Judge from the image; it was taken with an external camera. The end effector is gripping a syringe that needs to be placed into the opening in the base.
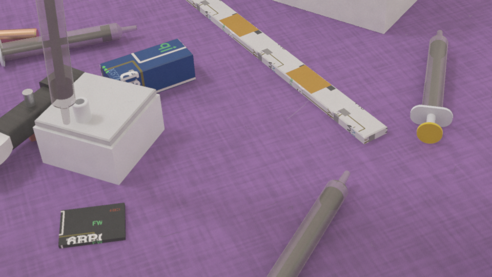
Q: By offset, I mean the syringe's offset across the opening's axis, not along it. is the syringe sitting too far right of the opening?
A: no
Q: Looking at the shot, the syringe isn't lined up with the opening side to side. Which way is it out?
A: Left
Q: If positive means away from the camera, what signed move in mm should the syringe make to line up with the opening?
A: +18.4 mm
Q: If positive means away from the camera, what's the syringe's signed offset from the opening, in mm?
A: -18.4 mm
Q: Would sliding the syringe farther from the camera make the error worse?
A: No
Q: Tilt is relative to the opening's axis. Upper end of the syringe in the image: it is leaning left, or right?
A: right
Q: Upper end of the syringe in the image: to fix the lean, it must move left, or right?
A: left
